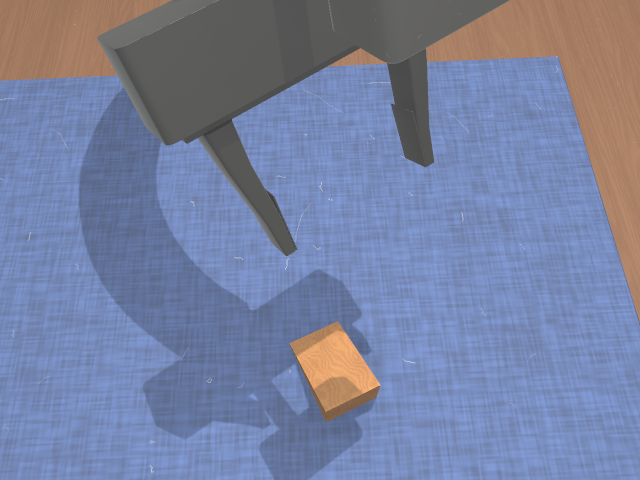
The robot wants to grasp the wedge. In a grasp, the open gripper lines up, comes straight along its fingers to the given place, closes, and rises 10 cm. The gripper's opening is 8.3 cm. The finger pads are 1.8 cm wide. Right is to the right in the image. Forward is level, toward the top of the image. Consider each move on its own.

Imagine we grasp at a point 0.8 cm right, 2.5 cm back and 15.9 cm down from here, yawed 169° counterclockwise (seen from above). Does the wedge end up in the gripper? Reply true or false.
false

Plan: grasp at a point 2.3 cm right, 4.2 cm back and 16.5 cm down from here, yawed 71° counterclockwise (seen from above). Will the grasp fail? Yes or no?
Yes

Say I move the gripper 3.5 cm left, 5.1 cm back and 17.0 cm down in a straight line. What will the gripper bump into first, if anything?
Nothing

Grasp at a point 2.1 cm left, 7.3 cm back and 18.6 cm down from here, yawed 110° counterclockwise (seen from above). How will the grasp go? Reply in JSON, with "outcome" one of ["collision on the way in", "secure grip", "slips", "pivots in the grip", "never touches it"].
{"outcome": "slips"}
